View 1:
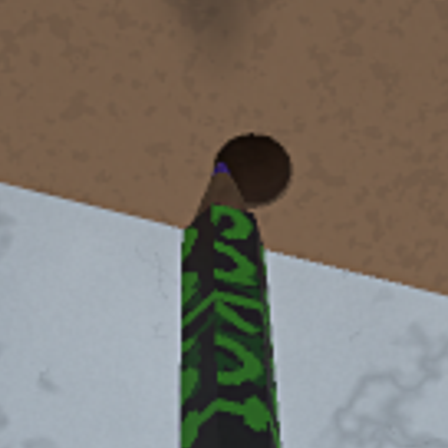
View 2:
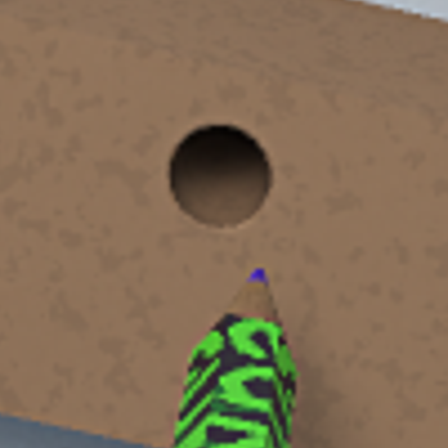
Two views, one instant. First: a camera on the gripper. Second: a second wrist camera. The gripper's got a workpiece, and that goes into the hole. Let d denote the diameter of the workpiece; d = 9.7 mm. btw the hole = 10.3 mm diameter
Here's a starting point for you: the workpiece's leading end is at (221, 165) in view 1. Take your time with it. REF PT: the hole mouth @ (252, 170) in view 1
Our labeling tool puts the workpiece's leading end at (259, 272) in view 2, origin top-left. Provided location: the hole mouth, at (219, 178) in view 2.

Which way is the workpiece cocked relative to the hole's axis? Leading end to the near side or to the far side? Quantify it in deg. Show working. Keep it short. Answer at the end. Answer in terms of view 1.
Leading end at (221, 165)
50 mm back along its center line: (228, 365)
If it were straight, that would be at (220, 384)
The difference has a component of 19.0 px to the near side
At about 8.72 px/mm, that's 19.0 / 8.72 = 2.2 mm
Its back end leans asin(2.2 / 50) = 3° that way, so its leading end points to the far side
Answer: Far side, 3°
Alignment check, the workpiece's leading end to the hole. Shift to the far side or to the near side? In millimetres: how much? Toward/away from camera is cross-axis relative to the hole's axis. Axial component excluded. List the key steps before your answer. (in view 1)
View 1: leading end at (221, 165), hole at (252, 170)
View 2: leading end at (259, 272), hole at (219, 178)
Let g be the gap along the axis, d the offset away from view 1's camera, and s the offset to the right in view 1
s ≈ -4.0 mm
In view 1 it looks -0.7 mm out along the axis: 0.43 g + 0.9 d + 0.02 s = -0.7
In view 2 it looks 7.8 mm out along the axis: 0.29 g - 0.91 d + 0.29 s = 7.8
Solving: g = 11.5 mm, d = -6.2 mm
Answer: Far side, 6.2 mm
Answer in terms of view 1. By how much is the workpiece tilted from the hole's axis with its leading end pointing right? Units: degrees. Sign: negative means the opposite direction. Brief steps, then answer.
Leading end at (221, 165)
50 mm back along its center line: (228, 365)
If it were straight, that would be at (220, 384)
The difference has a component of 7.6 px right
At about 10.1 px/mm, that's 7.6 / 10.1 = 0.8 mm
Its back end leans asin(0.8 / 50) = 1° that way, so its leading end points left
Answer: -1
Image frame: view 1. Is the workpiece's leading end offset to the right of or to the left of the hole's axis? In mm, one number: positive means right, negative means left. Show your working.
Leading end at (221, 165), hole at (252, 170)
Gap along the axis ≈ 11.3 mm
Pushed straight in, it lands at (221, 128)
Its miss has a component of 30.6 px left
Scale that way ≈ 7.66 px/mm
Offset = 30.6 / 7.66 = 4.0 mm
Answer: -4.0
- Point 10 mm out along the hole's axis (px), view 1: (253, 205)
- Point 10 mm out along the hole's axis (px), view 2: (213, 209)
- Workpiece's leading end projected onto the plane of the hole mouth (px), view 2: (264, 235)
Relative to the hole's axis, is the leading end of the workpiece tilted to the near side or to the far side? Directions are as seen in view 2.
Near side
